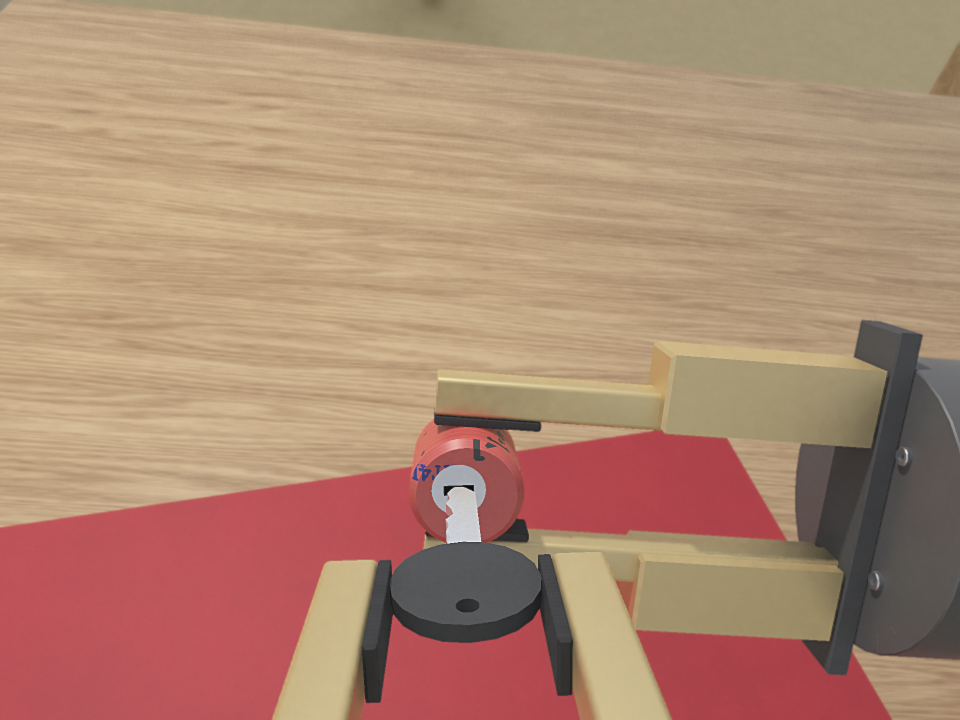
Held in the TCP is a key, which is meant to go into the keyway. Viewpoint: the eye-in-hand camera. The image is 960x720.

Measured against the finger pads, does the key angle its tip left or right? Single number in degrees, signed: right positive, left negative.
-1.3
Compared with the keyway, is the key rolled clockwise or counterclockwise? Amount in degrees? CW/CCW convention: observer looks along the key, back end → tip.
0.0 degrees
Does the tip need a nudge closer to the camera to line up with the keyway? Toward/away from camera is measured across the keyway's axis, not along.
no
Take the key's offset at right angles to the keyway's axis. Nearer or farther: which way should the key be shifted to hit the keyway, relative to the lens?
Farther
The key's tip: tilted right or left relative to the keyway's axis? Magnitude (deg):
1.4 degrees left
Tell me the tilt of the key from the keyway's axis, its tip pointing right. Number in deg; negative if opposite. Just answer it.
-1.4
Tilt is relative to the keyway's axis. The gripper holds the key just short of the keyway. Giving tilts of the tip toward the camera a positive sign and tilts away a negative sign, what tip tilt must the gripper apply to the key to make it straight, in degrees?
-2.7°
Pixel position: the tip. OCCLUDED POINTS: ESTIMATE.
(458, 491)
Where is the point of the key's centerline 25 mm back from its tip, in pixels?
(462, 548)
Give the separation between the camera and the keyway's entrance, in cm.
18.8 cm
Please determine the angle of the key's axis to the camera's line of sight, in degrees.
25.4
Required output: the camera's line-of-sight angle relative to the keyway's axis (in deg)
22.5
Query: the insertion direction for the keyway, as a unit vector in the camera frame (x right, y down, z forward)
[-0.02, -0.23, 0.97]
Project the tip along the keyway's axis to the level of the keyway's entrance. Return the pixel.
(458, 469)
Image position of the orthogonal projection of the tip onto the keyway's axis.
(459, 513)
